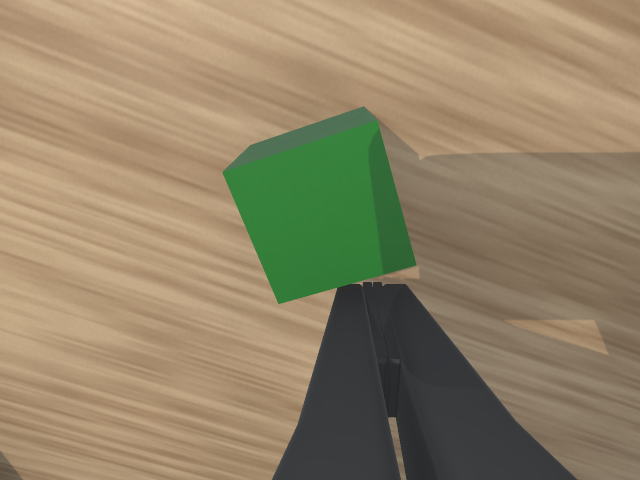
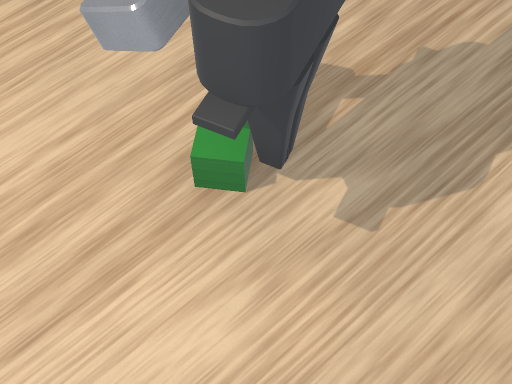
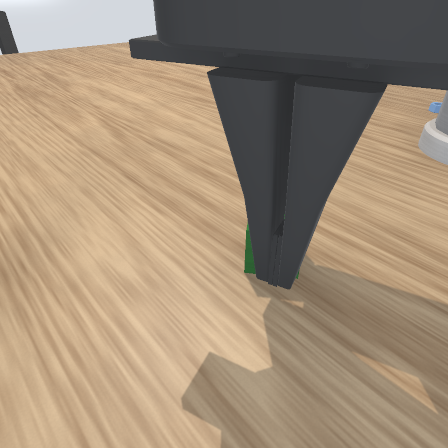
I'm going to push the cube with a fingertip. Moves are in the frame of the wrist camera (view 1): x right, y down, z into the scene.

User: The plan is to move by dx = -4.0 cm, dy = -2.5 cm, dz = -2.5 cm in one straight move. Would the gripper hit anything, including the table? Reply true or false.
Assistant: true
